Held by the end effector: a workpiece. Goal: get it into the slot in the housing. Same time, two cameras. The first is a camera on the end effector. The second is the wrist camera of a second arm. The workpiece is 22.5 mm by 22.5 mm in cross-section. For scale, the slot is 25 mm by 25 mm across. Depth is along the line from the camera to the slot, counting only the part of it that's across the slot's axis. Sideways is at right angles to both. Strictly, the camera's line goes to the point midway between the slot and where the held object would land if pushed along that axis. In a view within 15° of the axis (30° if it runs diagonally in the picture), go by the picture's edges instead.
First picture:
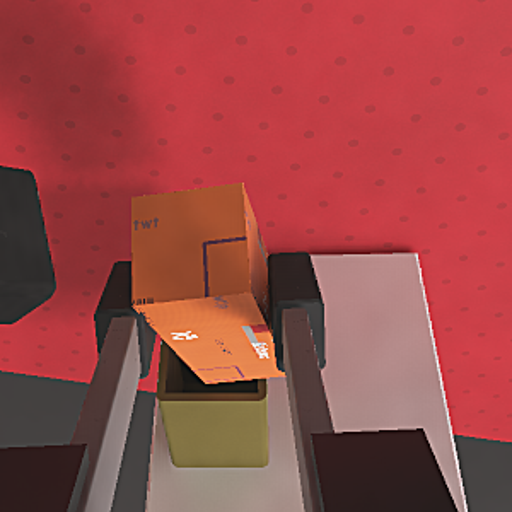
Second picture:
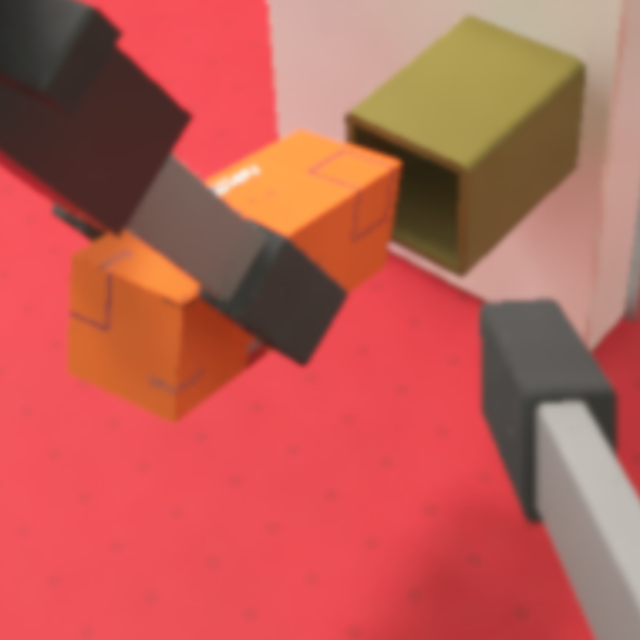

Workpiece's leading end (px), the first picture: (244, 337)
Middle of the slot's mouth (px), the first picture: (212, 352)
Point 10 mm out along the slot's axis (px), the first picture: (210, 332)
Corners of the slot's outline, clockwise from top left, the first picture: (171, 315), (257, 314), (258, 392), (164, 393)
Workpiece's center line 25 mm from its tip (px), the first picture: (228, 311)
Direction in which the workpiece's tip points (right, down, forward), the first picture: [0.18, 0.44, 0.88]
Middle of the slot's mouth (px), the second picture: (405, 195)
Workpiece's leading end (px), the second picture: (343, 197)
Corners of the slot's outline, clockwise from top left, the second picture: (353, 122), (459, 172), (457, 268), (356, 216)
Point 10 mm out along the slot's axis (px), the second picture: (374, 223)
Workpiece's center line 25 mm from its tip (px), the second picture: (274, 241)
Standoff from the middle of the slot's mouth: 8.1 mm
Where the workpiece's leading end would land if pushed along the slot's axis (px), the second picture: (368, 175)
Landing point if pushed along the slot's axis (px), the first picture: (245, 354)
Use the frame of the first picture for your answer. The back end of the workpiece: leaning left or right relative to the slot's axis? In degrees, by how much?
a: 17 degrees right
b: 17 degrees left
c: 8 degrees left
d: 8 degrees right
c
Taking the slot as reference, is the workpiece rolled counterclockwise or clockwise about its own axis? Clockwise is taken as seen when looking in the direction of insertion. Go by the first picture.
Counterclockwise
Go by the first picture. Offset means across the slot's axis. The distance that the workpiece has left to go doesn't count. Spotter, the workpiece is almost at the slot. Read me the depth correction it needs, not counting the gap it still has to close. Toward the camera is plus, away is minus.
-1.5 mm
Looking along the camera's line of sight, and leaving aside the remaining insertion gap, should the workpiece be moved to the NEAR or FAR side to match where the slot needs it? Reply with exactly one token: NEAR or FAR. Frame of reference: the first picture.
FAR
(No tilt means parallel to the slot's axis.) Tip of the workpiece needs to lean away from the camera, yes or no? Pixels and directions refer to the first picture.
No
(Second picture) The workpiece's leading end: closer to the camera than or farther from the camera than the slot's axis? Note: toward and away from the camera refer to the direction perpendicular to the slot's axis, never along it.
Farther
